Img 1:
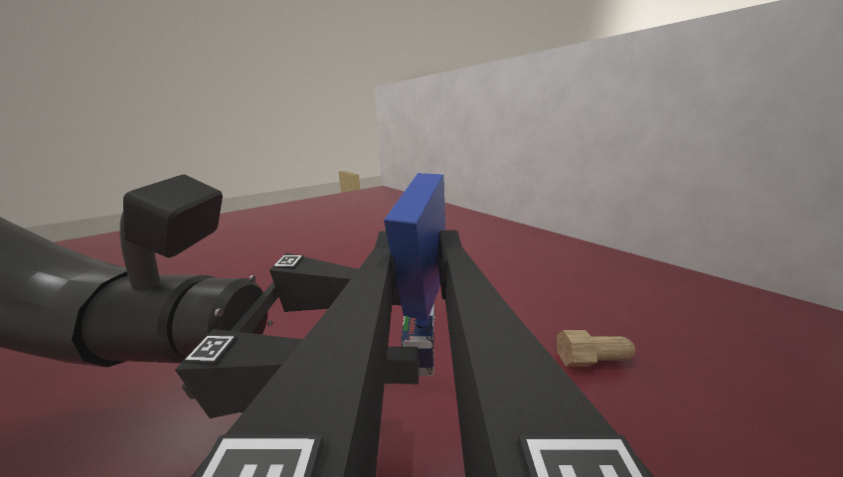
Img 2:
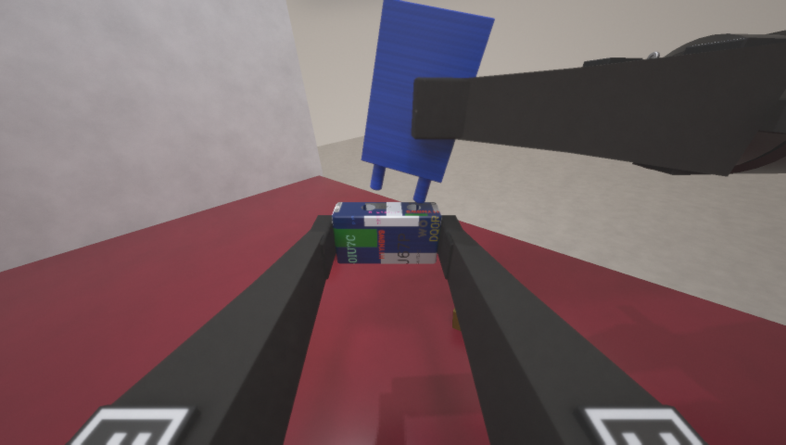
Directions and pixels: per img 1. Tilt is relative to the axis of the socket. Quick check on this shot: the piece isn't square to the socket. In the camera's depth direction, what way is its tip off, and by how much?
Away from the camera, 10.8°
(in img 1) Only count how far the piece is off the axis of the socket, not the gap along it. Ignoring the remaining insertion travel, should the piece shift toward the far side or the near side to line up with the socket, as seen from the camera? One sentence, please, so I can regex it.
It should shift toward the far side.
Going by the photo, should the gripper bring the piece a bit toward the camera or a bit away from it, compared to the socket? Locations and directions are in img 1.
A bit away from the camera, 3.5 mm.
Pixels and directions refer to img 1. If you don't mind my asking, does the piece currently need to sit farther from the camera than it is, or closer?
farther
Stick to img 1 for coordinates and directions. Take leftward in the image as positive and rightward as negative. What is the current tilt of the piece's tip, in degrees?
-2.8°
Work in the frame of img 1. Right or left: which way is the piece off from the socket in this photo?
It's off to the right.
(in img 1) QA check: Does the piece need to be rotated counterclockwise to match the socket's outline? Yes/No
Yes
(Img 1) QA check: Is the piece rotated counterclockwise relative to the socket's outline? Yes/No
No
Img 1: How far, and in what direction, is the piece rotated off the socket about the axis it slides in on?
15.7 degrees clockwise
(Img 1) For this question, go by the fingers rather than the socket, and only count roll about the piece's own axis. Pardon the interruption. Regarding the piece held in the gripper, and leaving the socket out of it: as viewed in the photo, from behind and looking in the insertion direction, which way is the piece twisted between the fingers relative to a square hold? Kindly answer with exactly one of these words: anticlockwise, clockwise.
clockwise
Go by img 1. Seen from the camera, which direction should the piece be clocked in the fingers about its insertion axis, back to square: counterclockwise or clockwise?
counterclockwise
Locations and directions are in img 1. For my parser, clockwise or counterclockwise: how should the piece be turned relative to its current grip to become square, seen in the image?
counterclockwise
